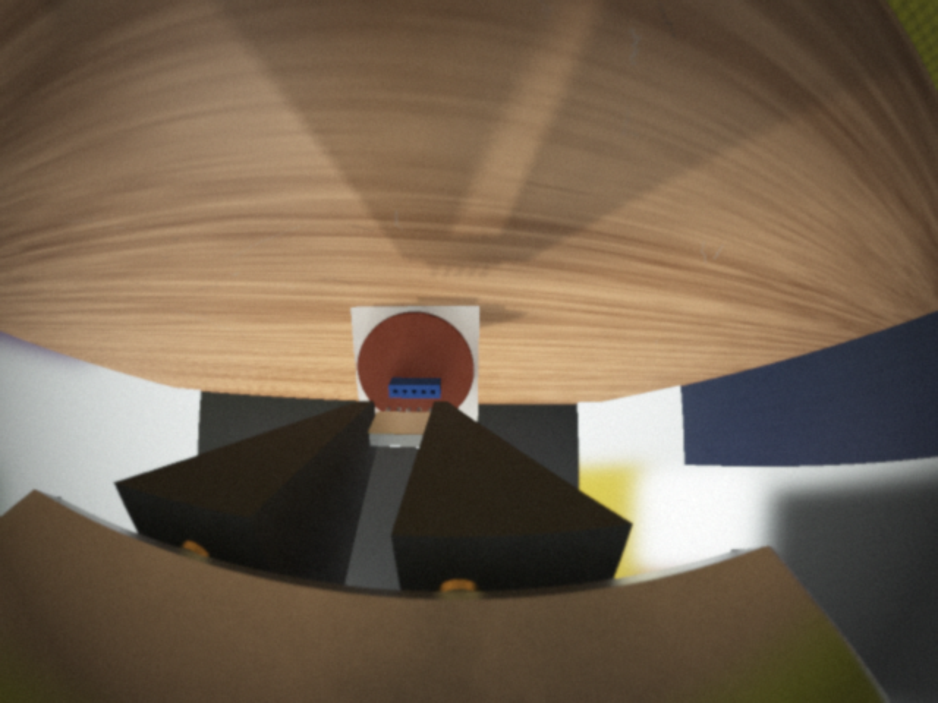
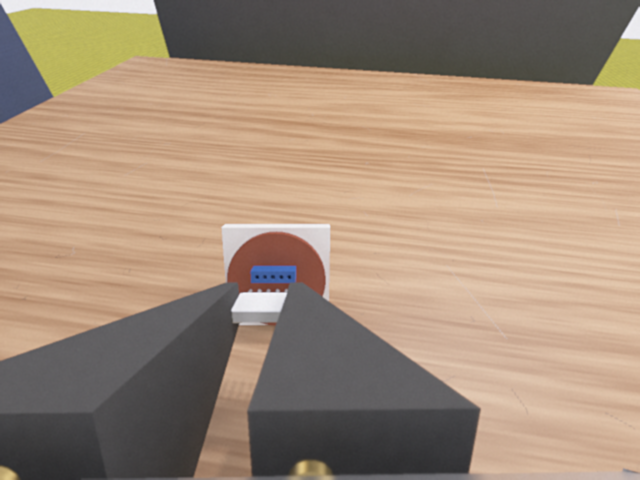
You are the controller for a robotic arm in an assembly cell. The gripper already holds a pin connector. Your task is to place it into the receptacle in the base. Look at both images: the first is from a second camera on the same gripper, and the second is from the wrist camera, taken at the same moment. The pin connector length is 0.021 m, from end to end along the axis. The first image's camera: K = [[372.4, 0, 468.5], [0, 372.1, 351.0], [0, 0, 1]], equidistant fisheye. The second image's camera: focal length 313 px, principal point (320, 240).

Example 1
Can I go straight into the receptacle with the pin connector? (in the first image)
Yes. It's lined up and straight, so guide it straight in.

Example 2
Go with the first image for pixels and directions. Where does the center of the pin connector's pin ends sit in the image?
(409, 408)

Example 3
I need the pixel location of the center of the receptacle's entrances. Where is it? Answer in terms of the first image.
(414, 391)

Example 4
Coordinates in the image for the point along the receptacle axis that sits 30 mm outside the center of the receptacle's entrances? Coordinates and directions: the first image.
(403, 431)

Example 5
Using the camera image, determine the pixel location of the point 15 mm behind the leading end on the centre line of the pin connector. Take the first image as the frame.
(402, 430)

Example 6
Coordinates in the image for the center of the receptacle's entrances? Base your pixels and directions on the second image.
(273, 277)

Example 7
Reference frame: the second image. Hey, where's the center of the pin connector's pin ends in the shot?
(268, 291)

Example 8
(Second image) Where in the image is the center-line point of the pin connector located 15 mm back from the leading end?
(262, 308)

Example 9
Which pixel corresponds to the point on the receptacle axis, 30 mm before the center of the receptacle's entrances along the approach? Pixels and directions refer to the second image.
(262, 308)

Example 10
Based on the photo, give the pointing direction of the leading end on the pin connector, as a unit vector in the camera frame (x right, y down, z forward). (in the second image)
[-0.02, -0.25, 0.97]

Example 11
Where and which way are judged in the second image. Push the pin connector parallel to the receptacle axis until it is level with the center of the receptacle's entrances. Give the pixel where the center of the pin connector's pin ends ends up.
(273, 277)

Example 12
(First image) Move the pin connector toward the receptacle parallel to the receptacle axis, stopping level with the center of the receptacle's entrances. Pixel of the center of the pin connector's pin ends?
(414, 391)
